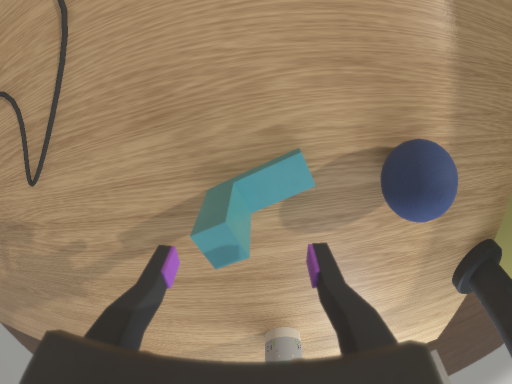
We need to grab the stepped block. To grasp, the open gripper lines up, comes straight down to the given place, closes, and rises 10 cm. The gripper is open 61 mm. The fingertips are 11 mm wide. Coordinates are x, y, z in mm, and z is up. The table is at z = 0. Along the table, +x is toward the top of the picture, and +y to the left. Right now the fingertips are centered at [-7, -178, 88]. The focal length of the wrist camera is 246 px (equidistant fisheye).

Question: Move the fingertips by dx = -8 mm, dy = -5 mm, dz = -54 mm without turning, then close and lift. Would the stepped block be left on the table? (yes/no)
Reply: yes

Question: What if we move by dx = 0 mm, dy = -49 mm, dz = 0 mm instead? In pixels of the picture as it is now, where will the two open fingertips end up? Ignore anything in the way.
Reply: [280, 256] and [397, 246]

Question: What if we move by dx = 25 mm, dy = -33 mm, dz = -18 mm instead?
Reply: [246, 189] and [368, 186]

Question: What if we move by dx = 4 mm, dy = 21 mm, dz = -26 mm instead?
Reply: [154, 217] and [261, 215]

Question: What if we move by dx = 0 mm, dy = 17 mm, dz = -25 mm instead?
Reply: [161, 224] and [268, 223]
